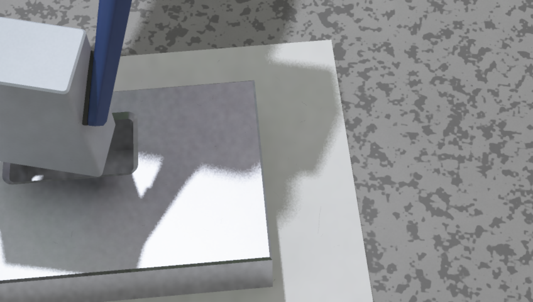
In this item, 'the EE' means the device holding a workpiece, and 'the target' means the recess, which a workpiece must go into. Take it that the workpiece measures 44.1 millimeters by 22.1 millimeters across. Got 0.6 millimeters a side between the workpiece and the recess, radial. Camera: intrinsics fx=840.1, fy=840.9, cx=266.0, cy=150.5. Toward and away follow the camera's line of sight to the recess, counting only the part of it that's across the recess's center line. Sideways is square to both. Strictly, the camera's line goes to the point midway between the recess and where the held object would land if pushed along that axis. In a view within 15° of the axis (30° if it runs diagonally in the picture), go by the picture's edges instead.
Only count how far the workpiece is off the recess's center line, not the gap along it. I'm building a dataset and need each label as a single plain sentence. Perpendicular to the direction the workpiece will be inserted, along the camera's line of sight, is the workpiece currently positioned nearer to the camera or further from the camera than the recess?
It is positioned nearer to the camera.

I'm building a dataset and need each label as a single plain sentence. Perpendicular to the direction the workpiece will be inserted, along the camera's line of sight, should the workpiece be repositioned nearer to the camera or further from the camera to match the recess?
It should be repositioned further from the camera.

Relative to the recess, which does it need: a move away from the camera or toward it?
away

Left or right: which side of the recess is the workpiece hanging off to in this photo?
left

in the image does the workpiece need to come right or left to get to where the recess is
right

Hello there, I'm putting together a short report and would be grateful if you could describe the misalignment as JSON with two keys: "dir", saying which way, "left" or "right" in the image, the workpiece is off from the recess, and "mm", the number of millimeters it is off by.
{"dir": "left", "mm": 6.3}

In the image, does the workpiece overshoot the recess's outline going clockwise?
Yes.

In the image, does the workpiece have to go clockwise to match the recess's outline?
No.

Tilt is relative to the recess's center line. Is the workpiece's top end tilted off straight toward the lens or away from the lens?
Toward the lens, 6 degrees.
